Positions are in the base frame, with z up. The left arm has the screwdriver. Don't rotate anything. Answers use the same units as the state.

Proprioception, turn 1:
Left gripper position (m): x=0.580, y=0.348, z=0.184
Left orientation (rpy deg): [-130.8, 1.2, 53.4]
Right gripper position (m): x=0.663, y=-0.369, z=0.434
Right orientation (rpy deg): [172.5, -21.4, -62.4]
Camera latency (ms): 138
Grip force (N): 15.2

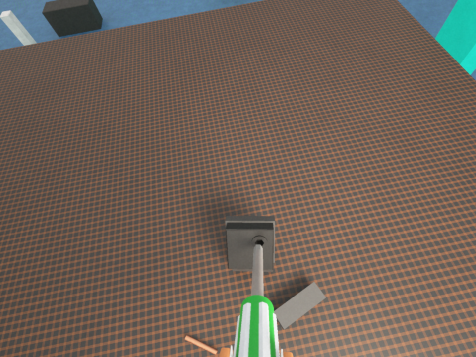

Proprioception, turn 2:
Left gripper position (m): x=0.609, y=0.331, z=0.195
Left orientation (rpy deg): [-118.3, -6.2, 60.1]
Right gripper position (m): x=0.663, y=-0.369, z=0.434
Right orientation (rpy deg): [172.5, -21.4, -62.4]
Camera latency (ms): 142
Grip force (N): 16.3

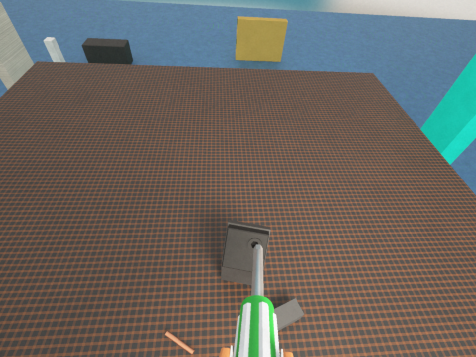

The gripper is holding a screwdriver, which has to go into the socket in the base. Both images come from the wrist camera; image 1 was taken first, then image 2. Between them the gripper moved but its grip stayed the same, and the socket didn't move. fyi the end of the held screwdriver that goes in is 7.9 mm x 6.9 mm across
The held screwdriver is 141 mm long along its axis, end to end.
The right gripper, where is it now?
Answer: x=0.663, y=-0.369, z=0.434
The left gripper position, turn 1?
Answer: x=0.580, y=0.348, z=0.184
